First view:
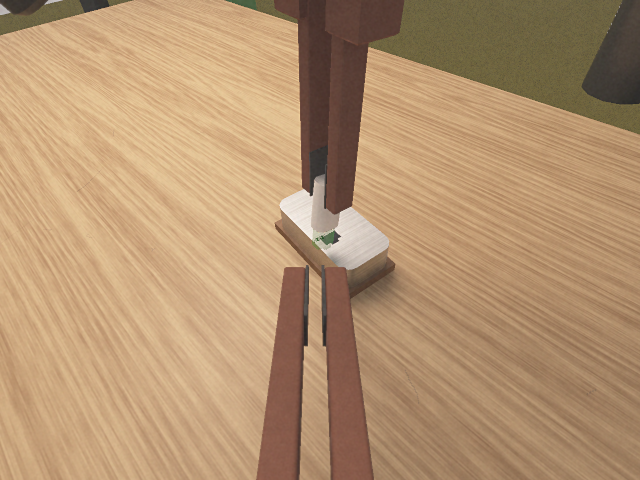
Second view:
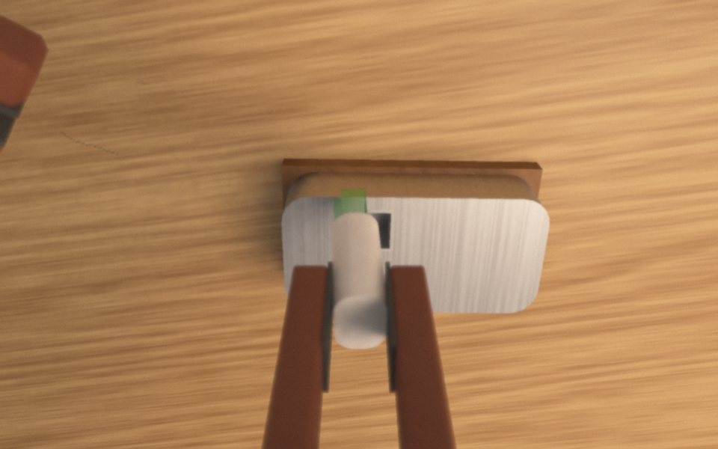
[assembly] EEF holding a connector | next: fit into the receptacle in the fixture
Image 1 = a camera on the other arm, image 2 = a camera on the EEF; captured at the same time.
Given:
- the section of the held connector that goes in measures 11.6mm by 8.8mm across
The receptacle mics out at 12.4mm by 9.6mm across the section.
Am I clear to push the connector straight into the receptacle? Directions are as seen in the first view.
No. Swing the connector's back end 6° left and 8° toward the camera, pivoting on its tip. Move the connector 5.5 mm right and 13.8 mm away from the camera. Then slide it straight in.

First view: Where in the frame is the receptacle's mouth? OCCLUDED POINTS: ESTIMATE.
[330, 237]

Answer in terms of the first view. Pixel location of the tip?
[322, 244]

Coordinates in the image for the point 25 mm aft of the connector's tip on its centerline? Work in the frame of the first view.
[326, 211]

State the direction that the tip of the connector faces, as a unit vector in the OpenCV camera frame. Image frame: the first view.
[-0.07, 0.76, 0.64]

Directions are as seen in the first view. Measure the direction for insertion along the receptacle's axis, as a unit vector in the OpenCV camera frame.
[0.04, 0.67, 0.74]

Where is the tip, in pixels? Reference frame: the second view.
[353, 205]

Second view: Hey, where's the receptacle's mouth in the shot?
[378, 231]

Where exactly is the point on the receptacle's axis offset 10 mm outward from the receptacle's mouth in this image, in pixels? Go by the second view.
[379, 246]

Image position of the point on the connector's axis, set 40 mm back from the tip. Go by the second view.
[359, 302]

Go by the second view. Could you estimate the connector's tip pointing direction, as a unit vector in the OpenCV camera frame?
[-0.04, -0.59, 0.81]

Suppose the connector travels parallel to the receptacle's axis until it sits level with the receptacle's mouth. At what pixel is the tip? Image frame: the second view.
[353, 193]

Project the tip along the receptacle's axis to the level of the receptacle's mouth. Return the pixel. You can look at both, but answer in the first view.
[322, 253]

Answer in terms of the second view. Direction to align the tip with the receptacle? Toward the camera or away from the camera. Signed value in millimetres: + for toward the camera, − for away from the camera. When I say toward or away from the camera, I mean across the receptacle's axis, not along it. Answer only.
-13.0

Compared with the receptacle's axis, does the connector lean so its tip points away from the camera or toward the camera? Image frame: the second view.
toward
